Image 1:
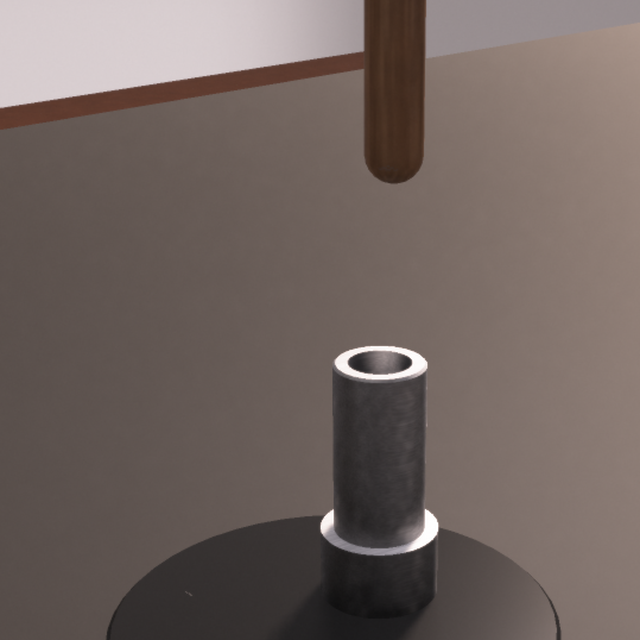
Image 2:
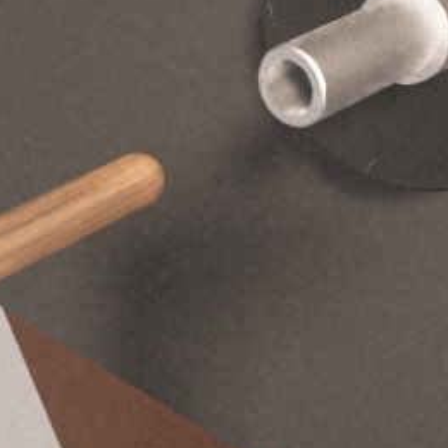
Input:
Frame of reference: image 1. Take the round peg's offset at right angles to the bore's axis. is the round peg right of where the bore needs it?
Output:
yes

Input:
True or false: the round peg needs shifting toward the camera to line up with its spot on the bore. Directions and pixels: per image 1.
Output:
False

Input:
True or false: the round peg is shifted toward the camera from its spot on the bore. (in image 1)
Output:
True
